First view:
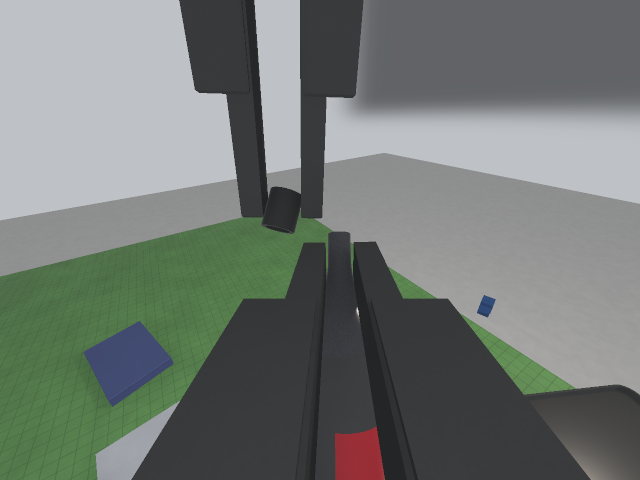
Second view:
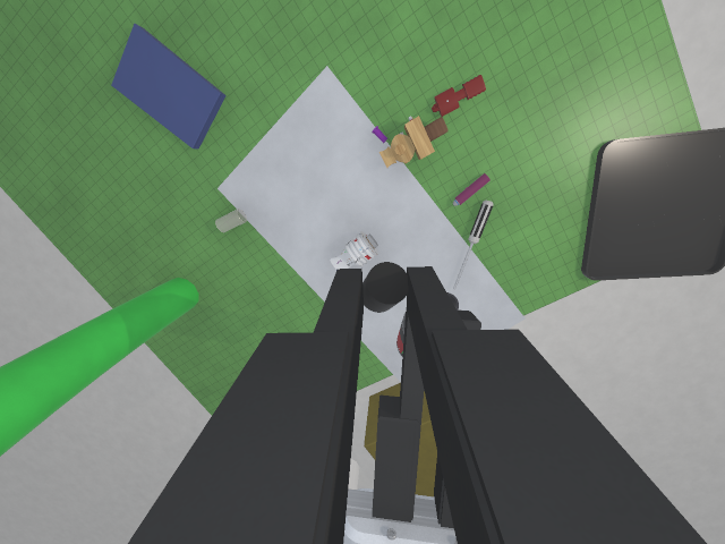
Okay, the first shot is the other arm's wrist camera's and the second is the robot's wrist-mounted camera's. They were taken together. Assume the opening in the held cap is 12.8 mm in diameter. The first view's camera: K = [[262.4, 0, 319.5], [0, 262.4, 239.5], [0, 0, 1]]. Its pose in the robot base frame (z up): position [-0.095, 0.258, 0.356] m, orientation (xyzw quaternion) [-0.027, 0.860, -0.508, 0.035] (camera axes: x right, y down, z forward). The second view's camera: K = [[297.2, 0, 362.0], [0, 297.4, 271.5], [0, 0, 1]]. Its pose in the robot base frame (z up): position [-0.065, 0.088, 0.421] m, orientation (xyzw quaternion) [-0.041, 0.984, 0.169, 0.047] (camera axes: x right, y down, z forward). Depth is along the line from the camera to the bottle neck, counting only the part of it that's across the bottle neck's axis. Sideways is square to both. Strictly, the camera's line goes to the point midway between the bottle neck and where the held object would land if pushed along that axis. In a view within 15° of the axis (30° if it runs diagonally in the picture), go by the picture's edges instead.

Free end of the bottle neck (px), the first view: (339, 233)
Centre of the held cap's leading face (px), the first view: (277, 229)
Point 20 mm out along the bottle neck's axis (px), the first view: (338, 194)
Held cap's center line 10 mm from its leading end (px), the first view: (282, 210)
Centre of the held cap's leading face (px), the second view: (378, 293)
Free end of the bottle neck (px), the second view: (446, 304)
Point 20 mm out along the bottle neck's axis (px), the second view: (456, 290)
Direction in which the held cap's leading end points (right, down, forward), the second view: [-0.16, 0.29, 0.94]
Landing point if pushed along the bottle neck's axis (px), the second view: (378, 295)
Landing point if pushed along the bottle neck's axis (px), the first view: (277, 235)
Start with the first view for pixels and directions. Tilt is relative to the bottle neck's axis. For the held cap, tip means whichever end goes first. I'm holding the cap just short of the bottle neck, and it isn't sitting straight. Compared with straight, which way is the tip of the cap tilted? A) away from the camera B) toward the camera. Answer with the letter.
A
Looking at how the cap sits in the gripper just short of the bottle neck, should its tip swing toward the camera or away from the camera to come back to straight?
Its tip should swing 4° toward the camera.
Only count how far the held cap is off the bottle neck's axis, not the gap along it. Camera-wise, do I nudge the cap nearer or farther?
nearer
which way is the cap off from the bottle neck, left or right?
left
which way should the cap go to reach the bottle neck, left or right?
right
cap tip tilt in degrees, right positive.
-13
